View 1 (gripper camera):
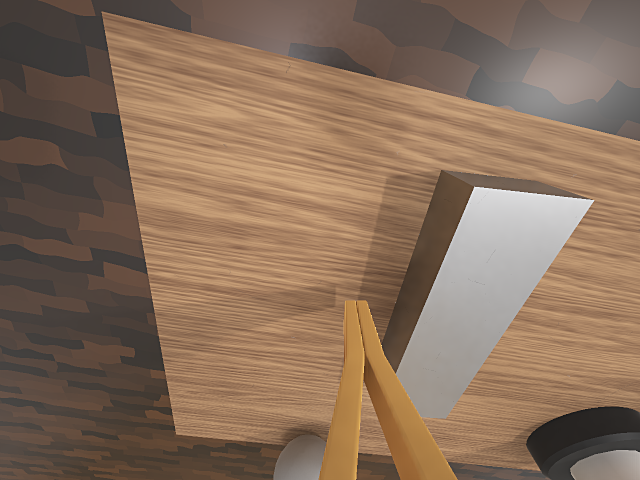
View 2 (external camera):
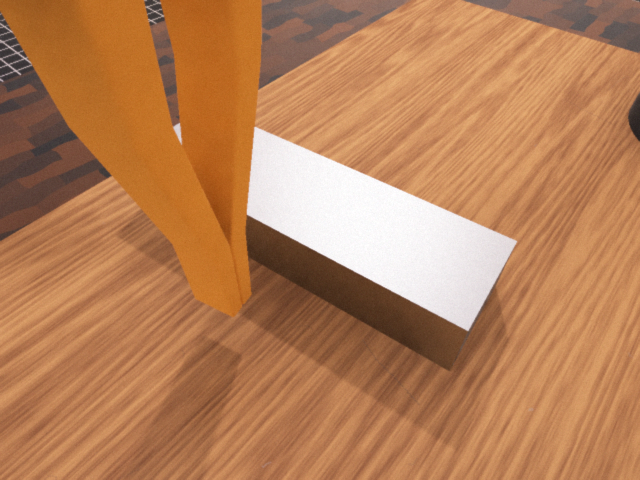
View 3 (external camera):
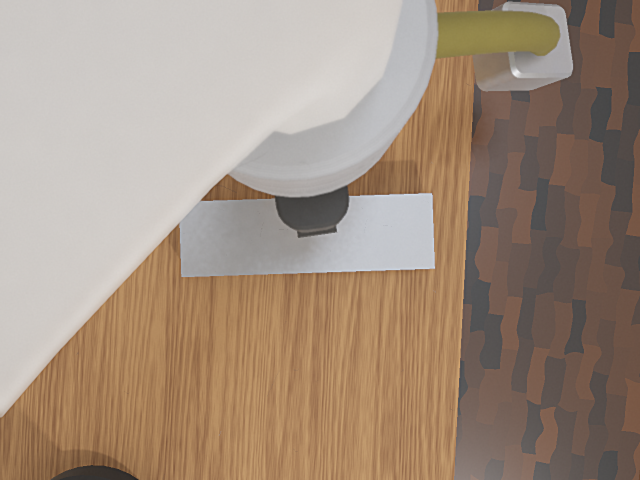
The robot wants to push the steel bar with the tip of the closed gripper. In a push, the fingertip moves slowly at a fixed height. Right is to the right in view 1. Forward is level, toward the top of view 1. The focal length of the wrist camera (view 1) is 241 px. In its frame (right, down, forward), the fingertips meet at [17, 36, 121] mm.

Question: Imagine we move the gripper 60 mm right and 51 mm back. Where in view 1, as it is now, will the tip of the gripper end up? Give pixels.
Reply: [449, 375]

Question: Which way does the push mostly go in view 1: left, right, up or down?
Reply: right

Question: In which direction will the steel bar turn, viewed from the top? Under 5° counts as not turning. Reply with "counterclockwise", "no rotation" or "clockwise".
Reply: counterclockwise
